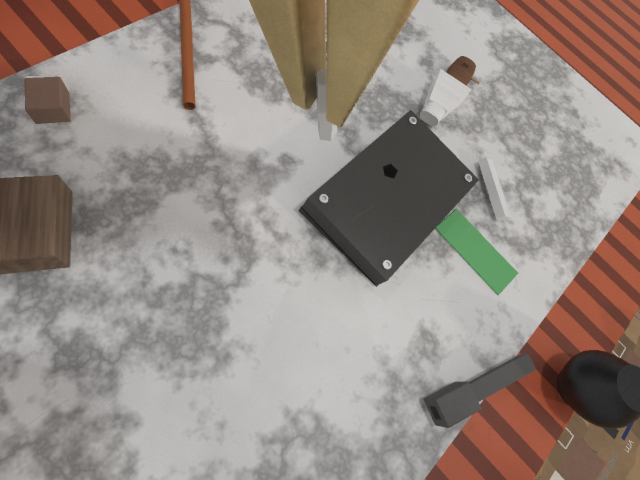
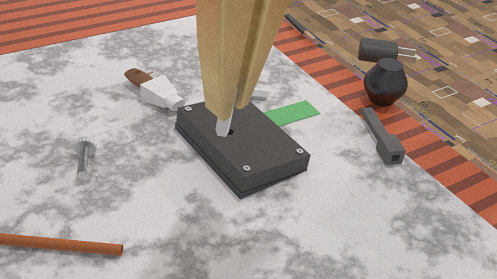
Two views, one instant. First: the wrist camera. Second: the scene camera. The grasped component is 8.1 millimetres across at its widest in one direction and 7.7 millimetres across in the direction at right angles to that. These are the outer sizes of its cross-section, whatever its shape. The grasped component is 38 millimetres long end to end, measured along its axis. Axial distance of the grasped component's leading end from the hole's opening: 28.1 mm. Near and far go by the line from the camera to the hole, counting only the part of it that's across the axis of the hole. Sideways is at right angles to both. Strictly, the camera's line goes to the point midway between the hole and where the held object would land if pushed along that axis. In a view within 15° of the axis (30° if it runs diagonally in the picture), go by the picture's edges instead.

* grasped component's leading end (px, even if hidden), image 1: [327, 133]
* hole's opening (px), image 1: [390, 171]
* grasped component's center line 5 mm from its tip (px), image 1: [327, 127]
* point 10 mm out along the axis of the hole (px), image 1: [398, 162]
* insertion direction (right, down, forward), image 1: [-0.26, 0.28, 0.92]
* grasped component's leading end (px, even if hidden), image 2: [221, 132]
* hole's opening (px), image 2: [227, 131]
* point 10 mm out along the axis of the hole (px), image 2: [229, 119]
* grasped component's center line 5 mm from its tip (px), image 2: [222, 127]
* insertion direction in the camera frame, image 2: [-0.15, 0.80, 0.58]
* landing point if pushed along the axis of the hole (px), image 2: [216, 168]
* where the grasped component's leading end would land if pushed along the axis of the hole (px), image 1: [311, 164]
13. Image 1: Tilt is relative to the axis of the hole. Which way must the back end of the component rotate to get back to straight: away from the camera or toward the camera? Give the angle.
Away from the camera, 12.2°
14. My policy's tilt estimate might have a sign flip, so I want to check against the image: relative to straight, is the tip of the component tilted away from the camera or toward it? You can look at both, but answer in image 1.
The tip is tilted away from the camera.
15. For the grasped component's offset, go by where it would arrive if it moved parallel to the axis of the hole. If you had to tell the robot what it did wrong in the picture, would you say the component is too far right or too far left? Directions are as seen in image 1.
I'd say it's too far left.
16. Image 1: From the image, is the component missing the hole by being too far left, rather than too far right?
Yes
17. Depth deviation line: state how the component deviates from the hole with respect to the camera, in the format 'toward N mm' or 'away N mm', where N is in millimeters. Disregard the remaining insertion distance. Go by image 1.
toward 25.0 mm
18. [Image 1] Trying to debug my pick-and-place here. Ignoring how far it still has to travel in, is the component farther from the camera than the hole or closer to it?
Closer
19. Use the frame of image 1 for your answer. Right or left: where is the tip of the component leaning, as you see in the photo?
right
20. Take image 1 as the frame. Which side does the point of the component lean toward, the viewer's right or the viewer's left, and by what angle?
The viewer's right, 11.2°
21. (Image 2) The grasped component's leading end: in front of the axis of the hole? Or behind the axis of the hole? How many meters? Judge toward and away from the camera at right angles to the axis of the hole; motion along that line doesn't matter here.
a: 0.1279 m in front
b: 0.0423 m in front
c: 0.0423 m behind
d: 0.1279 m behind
b
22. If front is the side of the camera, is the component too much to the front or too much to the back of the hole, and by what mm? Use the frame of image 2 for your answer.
Too much to the front, 42.3 mm.
